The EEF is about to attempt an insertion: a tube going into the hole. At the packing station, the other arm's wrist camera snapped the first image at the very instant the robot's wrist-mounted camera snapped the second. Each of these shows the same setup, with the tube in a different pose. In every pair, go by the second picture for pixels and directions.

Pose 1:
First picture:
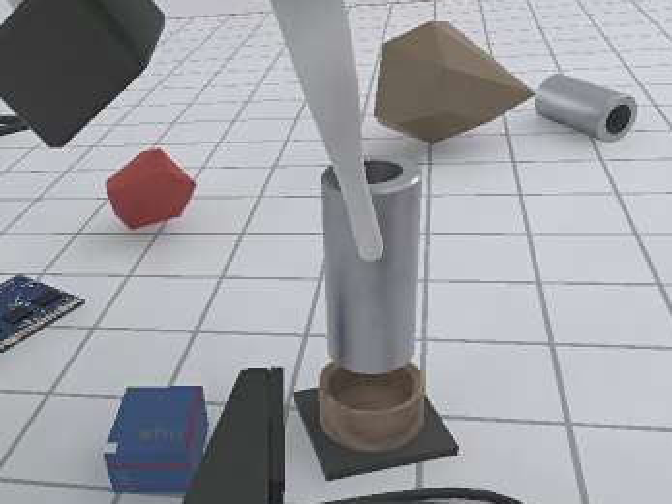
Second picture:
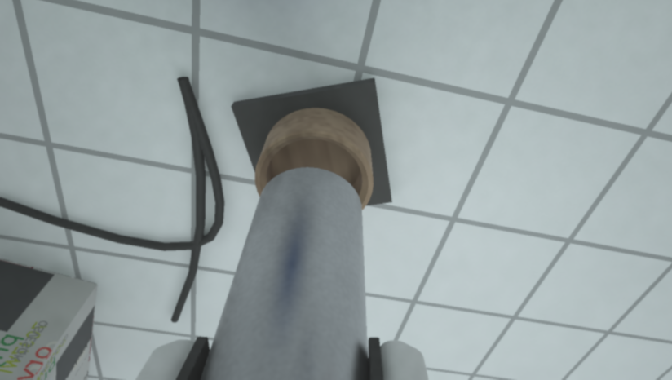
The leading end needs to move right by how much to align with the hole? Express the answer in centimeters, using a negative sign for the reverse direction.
0.0
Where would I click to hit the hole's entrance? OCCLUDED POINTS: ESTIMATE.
[314, 184]
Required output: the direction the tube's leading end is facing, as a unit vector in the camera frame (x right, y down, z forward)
[0.01, -0.56, 0.83]
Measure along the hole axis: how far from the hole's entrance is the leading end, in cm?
1.1 cm

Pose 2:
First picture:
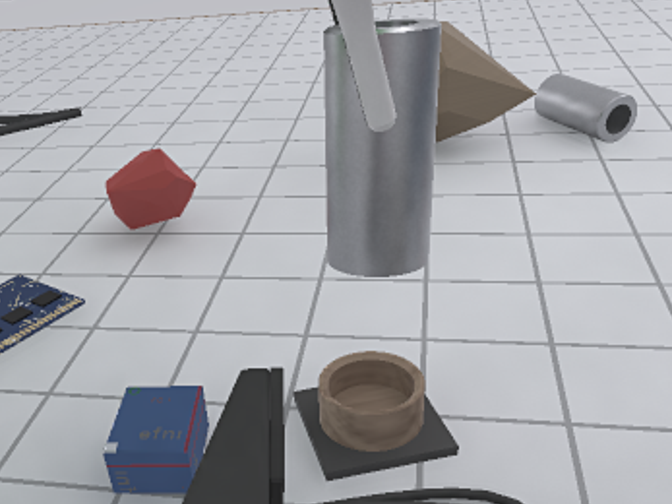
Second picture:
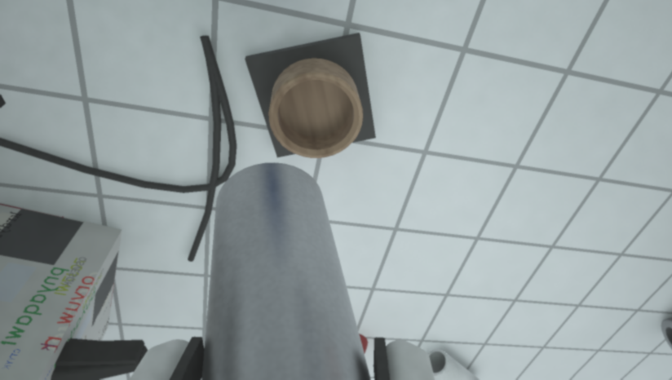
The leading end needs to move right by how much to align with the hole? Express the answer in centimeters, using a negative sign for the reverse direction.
+1.1
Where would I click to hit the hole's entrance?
[316, 118]
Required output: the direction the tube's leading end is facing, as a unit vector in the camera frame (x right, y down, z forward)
[-0.21, -0.59, 0.78]
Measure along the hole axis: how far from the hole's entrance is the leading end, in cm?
4.3 cm

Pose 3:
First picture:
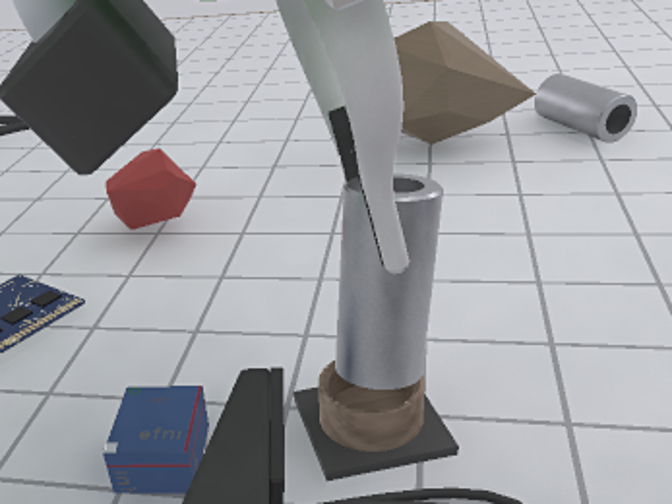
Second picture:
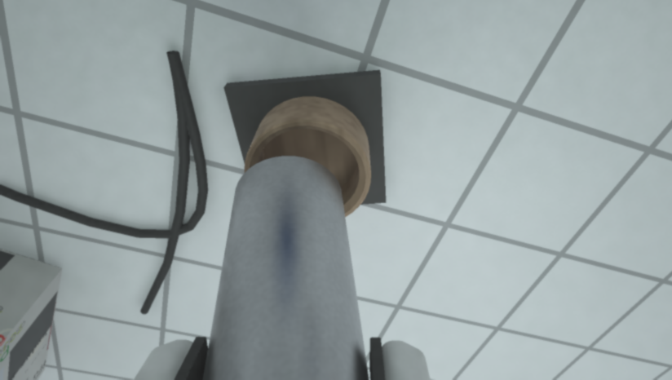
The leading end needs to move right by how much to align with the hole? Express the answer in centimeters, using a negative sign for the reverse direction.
+0.3
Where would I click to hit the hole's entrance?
[307, 178]
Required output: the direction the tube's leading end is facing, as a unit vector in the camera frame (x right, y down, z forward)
[-0.11, -0.63, 0.77]
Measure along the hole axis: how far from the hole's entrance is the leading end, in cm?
0.6 cm

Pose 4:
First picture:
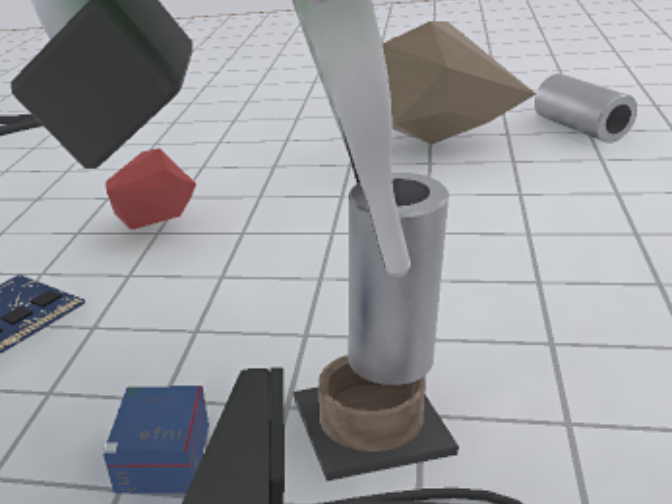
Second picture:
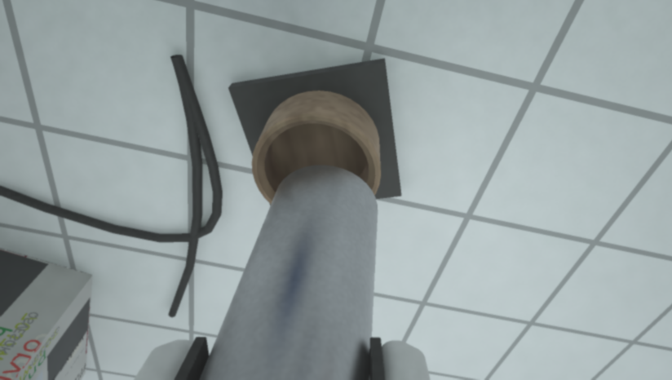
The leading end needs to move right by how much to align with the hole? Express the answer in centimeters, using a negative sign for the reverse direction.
-0.3
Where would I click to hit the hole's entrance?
[315, 174]
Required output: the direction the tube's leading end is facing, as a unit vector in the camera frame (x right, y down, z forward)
[0.09, -0.58, 0.81]
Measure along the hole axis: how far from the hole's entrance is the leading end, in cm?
0.5 cm

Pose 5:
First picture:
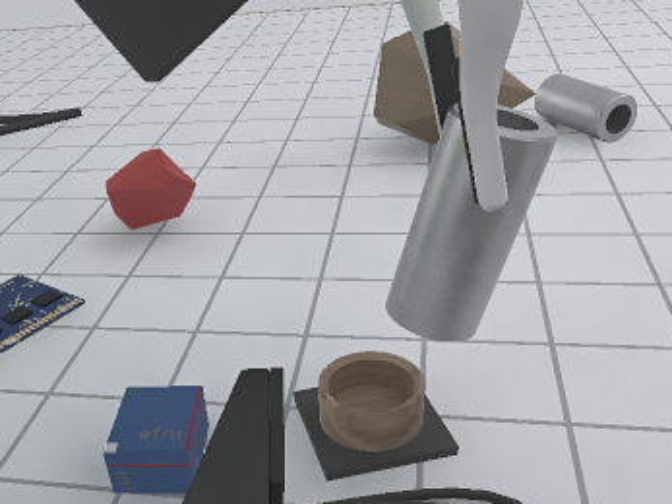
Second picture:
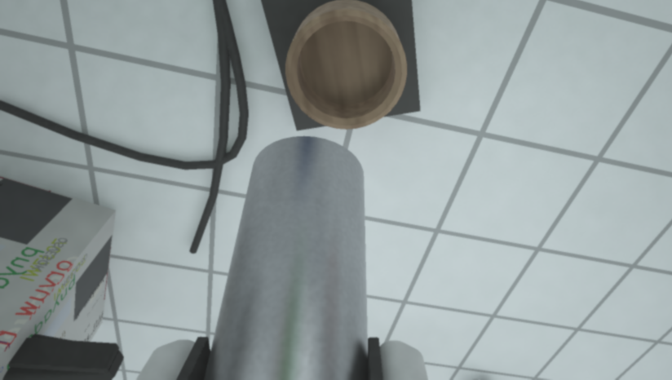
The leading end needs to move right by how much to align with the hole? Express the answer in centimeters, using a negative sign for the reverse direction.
+0.6
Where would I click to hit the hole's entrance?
[346, 74]
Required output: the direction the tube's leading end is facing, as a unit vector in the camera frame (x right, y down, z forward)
[0.01, -0.76, 0.65]
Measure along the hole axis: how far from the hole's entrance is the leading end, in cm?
2.4 cm
